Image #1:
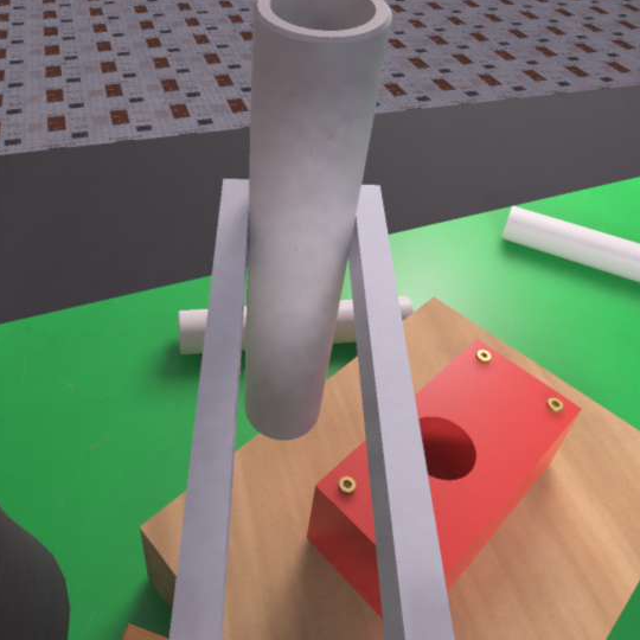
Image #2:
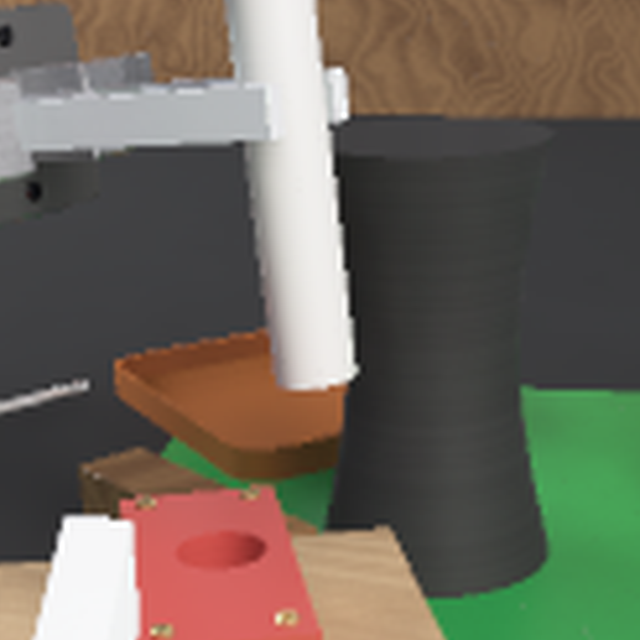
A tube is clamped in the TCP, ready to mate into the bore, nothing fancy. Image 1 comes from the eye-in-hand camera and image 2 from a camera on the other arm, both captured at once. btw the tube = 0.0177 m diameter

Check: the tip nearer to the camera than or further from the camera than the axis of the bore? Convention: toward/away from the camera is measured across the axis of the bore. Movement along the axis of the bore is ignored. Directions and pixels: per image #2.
further

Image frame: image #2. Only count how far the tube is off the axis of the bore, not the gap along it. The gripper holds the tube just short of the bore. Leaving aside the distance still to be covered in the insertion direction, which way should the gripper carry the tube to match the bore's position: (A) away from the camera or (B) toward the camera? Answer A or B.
B

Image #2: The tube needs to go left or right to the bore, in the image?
Left

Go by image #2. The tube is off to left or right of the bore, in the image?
Right

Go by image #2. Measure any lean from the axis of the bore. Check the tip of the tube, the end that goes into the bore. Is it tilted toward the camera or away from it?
Toward the camera

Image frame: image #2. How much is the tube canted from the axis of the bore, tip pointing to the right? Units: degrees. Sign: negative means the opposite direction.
4

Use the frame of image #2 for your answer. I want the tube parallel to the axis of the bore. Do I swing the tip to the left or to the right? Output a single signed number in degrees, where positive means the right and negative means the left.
-4
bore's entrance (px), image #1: (440, 446)
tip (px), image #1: (282, 404)
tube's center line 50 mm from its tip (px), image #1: (297, 258)
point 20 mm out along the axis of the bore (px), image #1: (457, 400)
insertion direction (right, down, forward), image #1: [-0.04, 0.79, 0.61]
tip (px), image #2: (315, 378)
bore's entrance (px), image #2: (221, 550)
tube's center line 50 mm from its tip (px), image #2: (286, 140)
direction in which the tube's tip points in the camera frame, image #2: [0.12, 0.92, 0.39]
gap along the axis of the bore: 23.1 mm
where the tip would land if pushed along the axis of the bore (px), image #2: (319, 477)
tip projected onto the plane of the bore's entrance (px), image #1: (277, 459)

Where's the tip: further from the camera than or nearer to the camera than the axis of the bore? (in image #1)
nearer

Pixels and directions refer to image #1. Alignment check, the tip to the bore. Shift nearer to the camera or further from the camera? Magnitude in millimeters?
further, 18.3 mm
